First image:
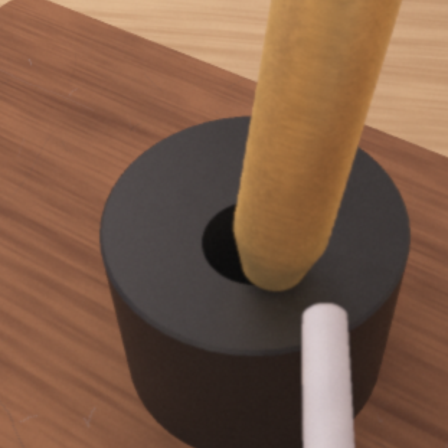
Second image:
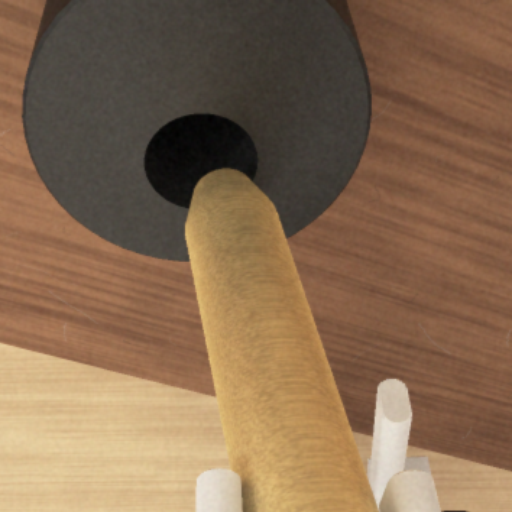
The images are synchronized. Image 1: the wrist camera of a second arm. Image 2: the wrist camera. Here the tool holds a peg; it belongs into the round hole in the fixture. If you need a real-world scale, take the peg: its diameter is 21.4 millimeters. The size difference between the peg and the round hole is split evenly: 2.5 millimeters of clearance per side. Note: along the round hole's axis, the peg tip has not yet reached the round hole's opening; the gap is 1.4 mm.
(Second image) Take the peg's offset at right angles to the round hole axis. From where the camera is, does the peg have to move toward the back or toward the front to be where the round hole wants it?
front

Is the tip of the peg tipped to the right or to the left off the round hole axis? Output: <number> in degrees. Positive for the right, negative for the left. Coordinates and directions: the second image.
-7.0

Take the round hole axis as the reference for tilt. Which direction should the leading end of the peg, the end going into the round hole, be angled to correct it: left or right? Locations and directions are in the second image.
right

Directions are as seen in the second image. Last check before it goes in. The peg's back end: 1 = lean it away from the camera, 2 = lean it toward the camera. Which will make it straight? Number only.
1
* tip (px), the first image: (273, 265)
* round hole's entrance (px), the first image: (255, 241)
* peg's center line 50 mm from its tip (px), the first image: (311, 100)
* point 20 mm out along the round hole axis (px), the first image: (256, 185)
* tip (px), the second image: (223, 195)
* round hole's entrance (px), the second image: (200, 164)
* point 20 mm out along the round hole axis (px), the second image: (201, 219)
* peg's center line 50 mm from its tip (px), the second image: (262, 342)
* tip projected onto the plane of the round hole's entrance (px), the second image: (223, 191)
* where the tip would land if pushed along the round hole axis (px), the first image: (272, 269)

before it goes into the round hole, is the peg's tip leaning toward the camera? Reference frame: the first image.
yes

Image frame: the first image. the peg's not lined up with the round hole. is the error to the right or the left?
to the right

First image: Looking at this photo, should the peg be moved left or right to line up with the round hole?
It should be moved left.
